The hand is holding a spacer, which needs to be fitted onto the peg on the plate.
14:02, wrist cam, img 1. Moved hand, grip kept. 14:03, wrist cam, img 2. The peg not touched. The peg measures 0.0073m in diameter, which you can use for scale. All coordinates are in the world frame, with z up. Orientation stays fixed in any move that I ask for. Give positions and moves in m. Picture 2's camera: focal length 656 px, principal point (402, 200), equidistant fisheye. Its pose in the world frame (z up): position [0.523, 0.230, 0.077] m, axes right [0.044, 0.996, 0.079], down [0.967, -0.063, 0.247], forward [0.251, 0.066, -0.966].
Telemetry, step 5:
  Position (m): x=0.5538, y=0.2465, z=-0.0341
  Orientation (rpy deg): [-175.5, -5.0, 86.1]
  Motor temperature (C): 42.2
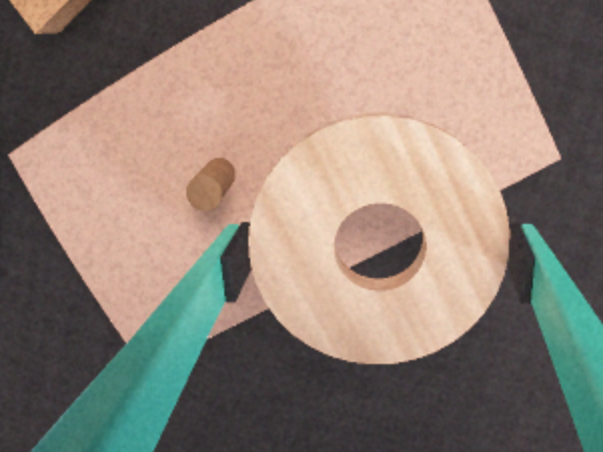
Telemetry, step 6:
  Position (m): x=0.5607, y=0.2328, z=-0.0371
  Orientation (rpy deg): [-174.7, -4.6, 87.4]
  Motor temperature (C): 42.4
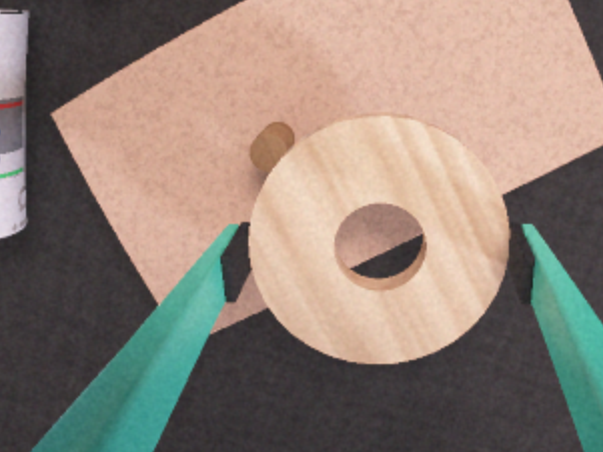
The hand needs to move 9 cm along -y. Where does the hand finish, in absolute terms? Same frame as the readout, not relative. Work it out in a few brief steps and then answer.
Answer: Now at x=0.5607, y=0.2328, z=-0.0371
Move by x=0.0000, y=-0.0900, z=0.0000
x: 0.5607 + 0.0000 = 0.5607
y: 0.2328 - 0.0900 = 0.1428
z: -0.0371 + 0.0000 = -0.0371
Final answer: x=0.5607, y=0.1428, z=-0.0371
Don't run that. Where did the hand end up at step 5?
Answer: x=0.5538, y=0.2465, z=-0.0341
